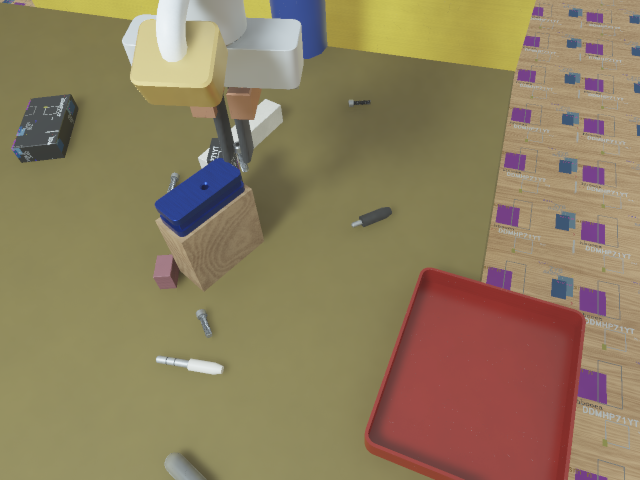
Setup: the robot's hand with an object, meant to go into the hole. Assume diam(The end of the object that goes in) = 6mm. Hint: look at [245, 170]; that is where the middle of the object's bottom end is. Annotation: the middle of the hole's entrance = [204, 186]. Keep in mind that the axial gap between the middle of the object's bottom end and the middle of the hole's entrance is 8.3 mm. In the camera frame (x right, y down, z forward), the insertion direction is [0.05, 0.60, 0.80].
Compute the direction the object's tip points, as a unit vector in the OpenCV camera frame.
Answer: [0.11, 0.65, 0.75]
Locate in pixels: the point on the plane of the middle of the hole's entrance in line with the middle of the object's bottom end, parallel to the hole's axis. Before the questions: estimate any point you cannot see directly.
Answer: [247, 177]
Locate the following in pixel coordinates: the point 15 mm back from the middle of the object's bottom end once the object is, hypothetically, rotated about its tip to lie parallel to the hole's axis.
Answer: [242, 156]
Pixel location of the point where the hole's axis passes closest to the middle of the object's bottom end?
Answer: [202, 179]
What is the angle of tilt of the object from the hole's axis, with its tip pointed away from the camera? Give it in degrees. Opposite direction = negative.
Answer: -4.4
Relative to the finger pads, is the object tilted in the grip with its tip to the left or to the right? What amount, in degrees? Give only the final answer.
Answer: 5.1° right
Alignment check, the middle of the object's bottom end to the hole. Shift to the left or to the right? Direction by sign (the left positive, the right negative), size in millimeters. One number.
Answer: +36.1
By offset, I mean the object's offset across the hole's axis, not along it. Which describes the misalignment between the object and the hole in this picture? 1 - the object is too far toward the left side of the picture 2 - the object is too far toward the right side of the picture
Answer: 2
